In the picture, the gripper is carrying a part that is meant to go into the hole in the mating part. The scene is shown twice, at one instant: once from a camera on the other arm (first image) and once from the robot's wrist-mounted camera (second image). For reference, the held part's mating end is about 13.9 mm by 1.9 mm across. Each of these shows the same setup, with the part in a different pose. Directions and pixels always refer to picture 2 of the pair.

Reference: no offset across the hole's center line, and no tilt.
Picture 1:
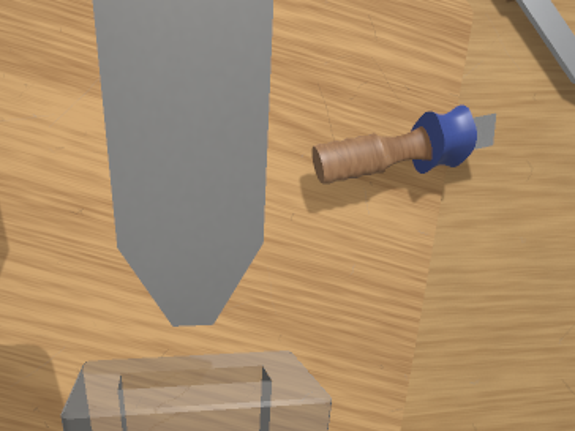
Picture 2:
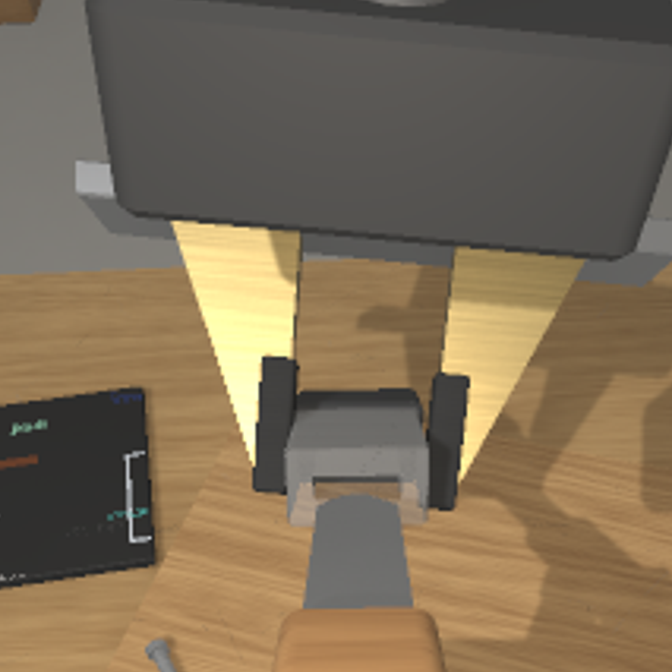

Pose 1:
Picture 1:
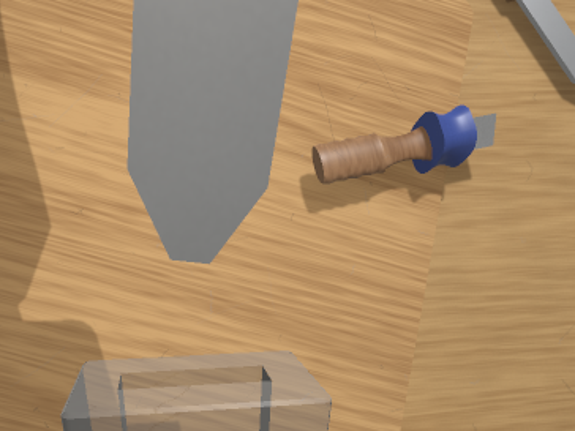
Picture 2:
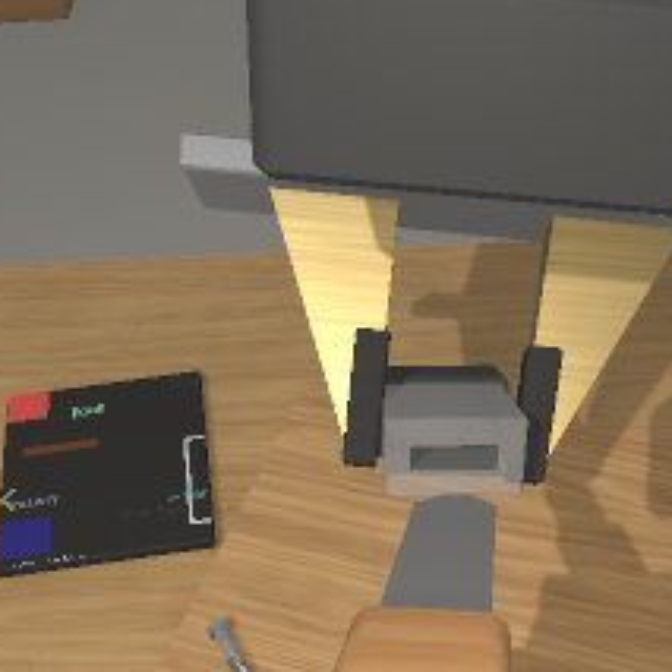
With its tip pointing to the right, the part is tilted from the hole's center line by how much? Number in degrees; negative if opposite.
8
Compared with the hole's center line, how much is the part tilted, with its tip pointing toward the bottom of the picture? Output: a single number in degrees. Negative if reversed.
0
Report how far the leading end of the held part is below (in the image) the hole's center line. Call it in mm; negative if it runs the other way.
4.0
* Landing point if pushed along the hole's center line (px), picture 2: (452, 479)
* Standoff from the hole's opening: 11.9 mm

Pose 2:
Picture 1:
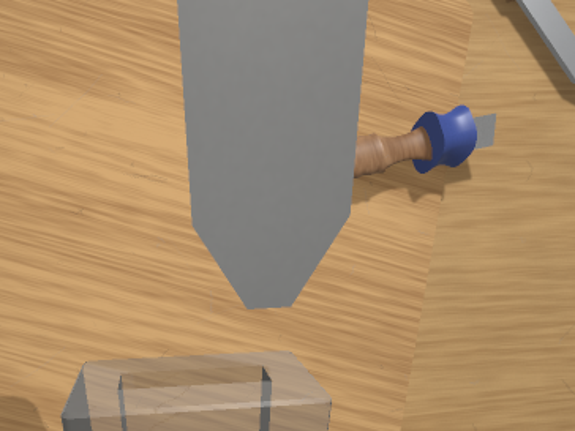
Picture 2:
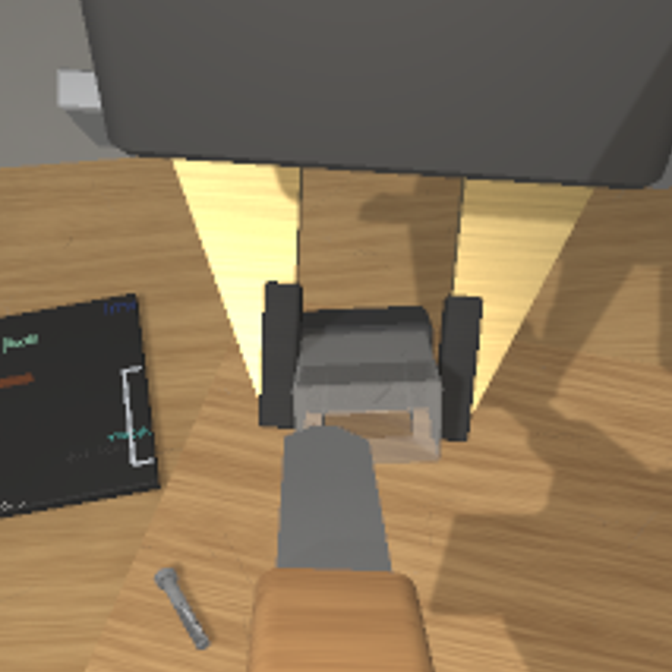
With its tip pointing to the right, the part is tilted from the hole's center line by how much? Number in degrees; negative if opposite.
-2
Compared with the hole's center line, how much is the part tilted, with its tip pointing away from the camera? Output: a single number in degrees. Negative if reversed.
0
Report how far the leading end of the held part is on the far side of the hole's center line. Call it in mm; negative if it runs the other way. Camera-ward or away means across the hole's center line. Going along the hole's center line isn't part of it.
-2.2
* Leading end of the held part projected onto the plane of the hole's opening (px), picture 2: (326, 413)
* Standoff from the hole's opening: 8.2 mm
